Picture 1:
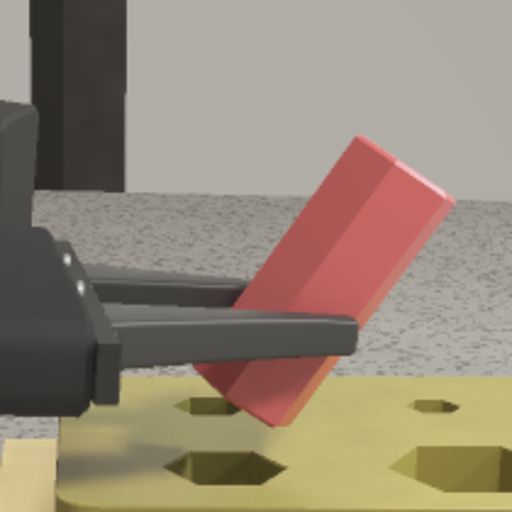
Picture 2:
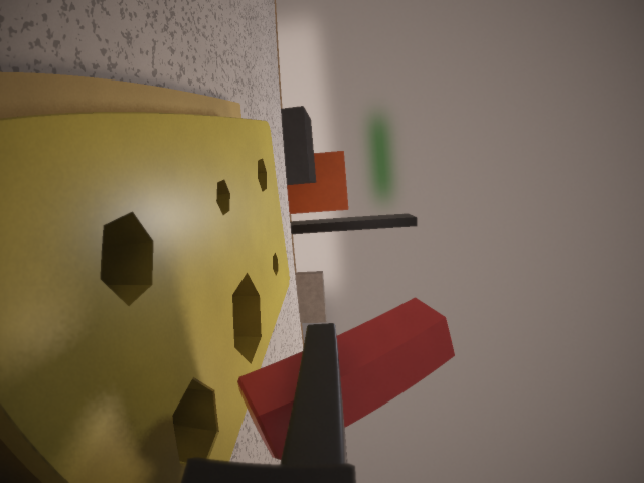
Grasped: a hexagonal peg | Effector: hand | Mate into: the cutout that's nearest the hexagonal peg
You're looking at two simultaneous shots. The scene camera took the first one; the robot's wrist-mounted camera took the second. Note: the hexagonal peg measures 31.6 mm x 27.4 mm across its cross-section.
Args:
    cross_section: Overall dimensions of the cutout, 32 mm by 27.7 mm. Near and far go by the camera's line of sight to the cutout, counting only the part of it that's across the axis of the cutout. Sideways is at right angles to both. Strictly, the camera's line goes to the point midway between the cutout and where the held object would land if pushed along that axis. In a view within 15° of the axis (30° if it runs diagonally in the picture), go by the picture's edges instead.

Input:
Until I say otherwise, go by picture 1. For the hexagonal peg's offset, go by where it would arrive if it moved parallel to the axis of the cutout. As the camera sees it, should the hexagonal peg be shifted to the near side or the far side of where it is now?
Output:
the near side
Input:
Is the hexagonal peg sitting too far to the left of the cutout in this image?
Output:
No
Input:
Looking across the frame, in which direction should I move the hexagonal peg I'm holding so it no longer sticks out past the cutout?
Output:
To the left.
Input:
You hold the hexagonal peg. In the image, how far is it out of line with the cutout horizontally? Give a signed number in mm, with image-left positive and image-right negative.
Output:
-3.2 mm
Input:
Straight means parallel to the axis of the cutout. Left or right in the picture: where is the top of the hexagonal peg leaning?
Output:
Right
